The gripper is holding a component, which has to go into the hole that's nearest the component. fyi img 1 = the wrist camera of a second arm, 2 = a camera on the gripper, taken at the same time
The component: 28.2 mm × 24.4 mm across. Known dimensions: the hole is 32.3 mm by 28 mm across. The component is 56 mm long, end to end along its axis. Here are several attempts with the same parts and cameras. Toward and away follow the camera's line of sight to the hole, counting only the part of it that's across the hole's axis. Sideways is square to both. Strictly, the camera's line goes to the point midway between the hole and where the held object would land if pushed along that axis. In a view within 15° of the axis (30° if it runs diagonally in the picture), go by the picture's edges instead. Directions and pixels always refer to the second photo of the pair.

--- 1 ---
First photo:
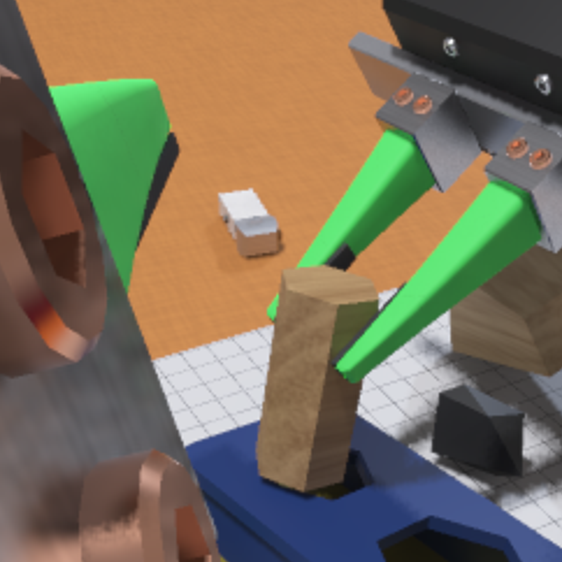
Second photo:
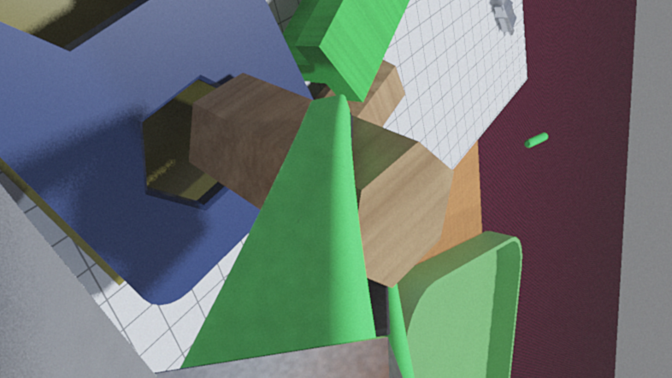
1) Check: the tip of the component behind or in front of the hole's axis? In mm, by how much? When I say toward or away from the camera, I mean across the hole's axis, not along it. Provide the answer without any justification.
Behind, 4.7 mm
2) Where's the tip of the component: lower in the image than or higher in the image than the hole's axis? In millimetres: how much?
Higher, 7.0 mm
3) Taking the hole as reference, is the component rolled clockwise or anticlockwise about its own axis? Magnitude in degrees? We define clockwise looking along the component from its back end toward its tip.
Clockwise, 6 degrees
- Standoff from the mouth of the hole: 2.9 mm

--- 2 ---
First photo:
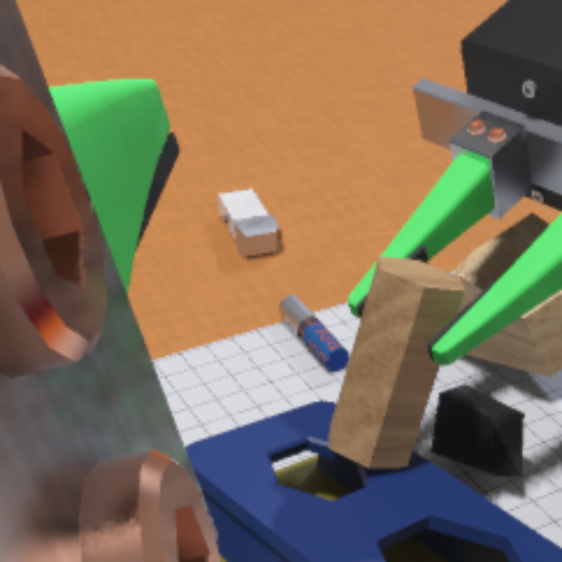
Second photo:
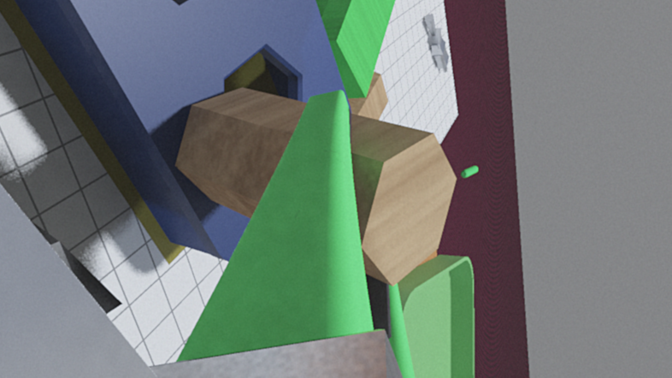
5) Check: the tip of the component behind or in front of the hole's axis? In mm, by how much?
In front, 14.7 mm
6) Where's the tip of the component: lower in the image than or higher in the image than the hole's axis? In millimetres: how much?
Lower, 10.0 mm
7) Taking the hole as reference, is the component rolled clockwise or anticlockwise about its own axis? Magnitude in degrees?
Clockwise, 15 degrees
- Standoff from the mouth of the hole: 2.3 mm

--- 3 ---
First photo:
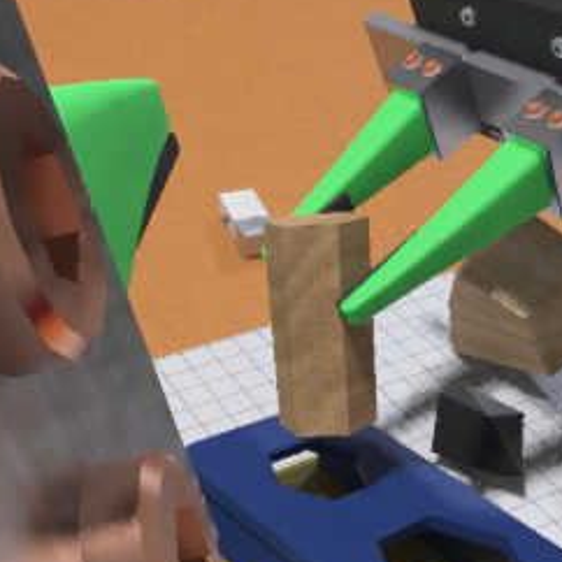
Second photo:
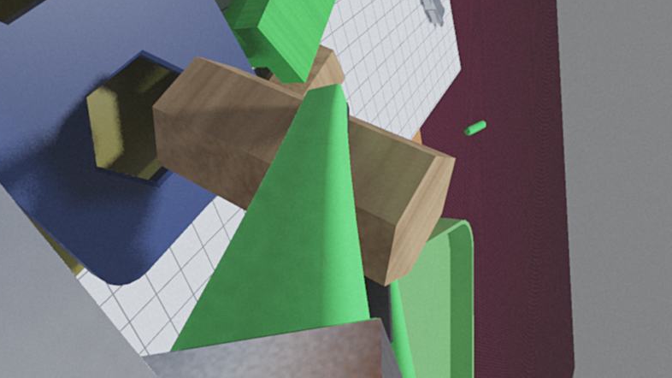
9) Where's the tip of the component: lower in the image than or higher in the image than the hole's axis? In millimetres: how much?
Higher, 4.1 mm
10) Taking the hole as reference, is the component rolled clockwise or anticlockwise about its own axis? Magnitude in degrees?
Anticlockwise, 10 degrees
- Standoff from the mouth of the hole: 18.2 mm
